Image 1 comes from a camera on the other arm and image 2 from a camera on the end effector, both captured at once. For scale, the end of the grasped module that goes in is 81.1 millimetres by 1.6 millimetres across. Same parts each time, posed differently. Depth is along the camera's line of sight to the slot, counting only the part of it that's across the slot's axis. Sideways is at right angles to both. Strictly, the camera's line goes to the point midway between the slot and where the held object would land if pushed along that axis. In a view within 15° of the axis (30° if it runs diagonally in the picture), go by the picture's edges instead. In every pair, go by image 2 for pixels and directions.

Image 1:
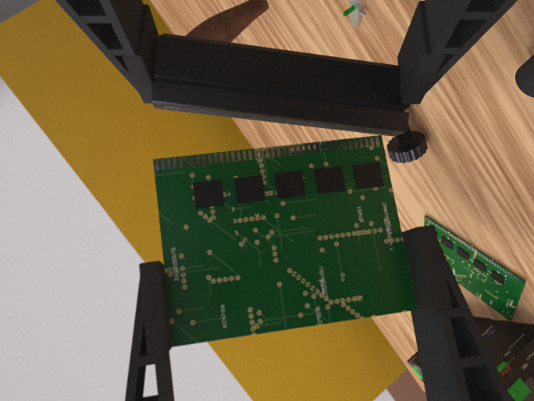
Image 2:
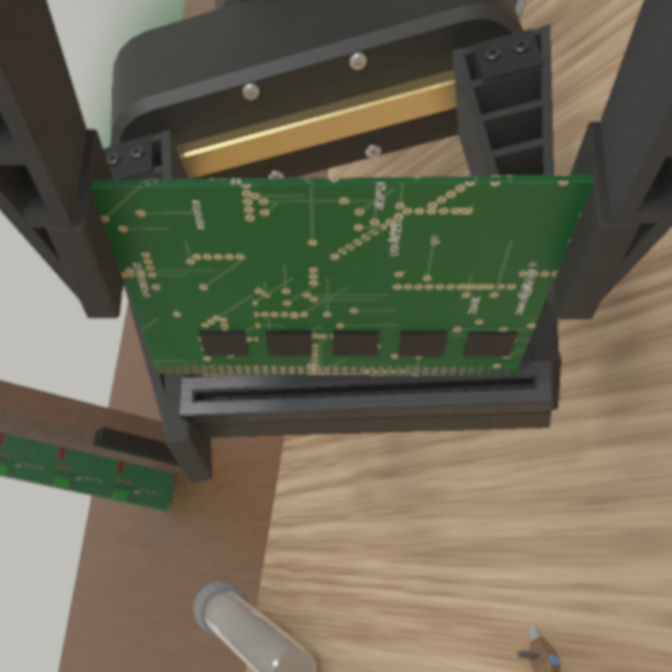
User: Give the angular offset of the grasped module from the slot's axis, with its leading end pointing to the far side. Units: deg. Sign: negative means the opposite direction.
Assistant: -3
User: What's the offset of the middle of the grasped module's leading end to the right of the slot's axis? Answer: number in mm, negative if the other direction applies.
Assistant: -2.3
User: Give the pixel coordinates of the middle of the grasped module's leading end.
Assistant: (333, 372)
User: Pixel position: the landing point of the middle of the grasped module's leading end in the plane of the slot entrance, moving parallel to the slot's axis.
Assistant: (341, 385)

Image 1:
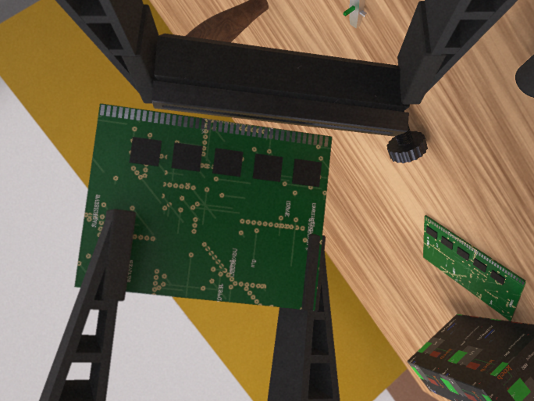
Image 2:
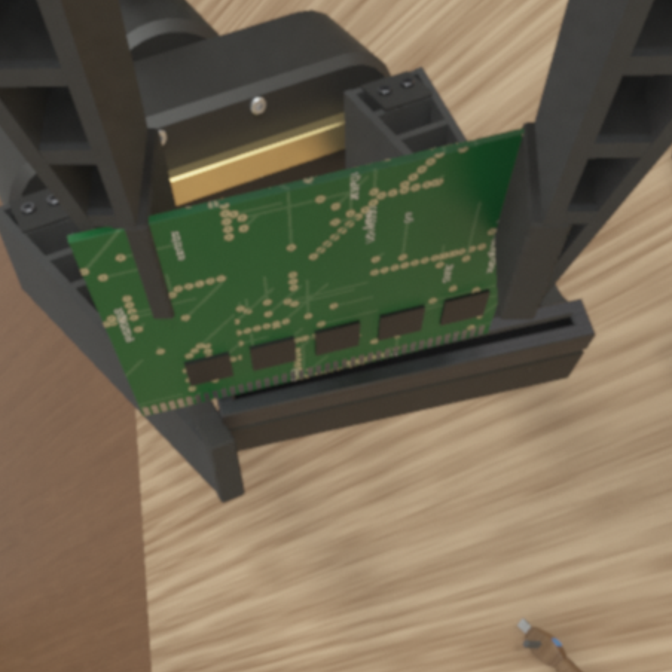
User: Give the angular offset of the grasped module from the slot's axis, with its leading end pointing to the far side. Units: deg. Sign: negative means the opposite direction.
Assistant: -1
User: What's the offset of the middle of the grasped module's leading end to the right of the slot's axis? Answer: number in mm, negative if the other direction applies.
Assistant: -19.8
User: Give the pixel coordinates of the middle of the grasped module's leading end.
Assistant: (315, 372)
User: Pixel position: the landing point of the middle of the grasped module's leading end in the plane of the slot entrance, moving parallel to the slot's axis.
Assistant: (315, 377)

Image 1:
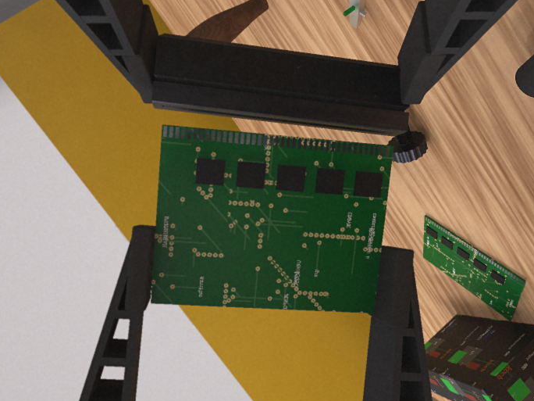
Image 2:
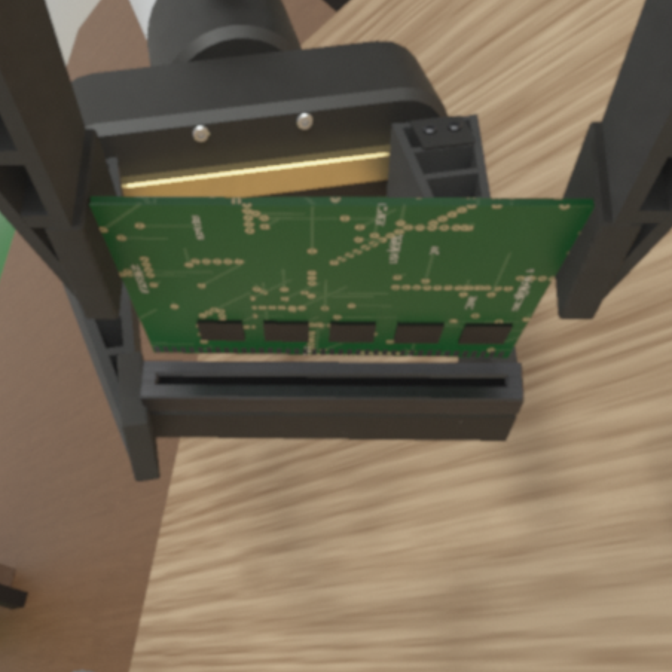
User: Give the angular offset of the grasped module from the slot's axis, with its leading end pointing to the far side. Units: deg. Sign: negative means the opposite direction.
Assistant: 8
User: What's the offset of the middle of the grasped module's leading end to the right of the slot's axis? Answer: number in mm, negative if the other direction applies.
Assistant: -0.1
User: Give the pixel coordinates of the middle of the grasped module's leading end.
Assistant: (329, 352)
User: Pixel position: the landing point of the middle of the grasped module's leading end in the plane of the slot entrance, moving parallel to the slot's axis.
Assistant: (329, 365)
